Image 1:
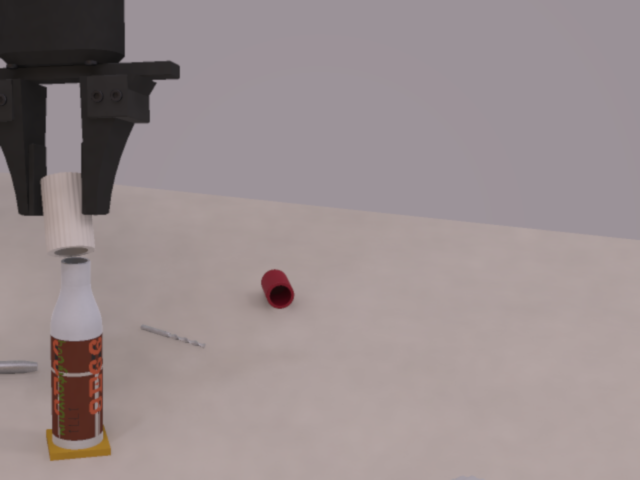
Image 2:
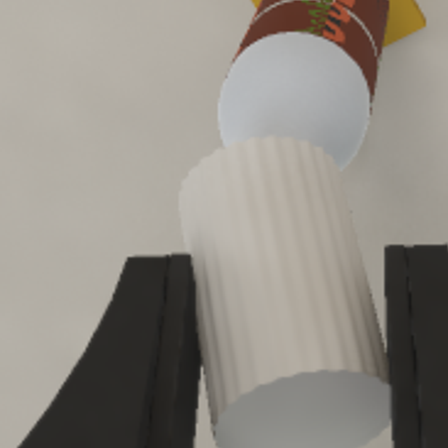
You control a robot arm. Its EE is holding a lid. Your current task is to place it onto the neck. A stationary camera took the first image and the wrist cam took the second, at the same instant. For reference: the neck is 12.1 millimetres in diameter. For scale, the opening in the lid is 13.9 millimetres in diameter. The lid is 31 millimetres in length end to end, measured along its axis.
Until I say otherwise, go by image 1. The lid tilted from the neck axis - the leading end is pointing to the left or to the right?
right

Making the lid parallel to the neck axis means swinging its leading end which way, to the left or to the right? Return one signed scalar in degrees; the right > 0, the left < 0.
-5

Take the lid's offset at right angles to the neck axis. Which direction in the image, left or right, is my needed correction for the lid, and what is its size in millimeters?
Right, 2 mm

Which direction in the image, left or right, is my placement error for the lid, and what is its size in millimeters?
Left, 2 mm

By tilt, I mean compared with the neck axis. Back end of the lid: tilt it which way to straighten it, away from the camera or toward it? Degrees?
Toward the camera, 29°

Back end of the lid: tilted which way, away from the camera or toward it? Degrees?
Away from the camera, 29°

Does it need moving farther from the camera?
Yes.

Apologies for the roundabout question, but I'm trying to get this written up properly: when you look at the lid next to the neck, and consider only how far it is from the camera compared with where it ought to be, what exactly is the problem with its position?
It's too close to the camera
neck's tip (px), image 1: (75, 260)
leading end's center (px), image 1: (71, 251)
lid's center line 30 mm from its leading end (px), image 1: (64, 182)
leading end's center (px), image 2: (260, 192)
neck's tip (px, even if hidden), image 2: (265, 201)
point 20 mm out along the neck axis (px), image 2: (239, 283)
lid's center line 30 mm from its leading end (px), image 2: (304, 409)
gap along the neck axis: 5 mm
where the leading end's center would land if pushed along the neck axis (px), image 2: (266, 174)
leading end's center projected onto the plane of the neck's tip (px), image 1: (71, 262)

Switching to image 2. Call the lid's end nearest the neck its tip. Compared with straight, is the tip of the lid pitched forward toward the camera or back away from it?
The tip is pitched forward toward the camera.

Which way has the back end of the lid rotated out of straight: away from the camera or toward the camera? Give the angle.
Away from the camera, 19°
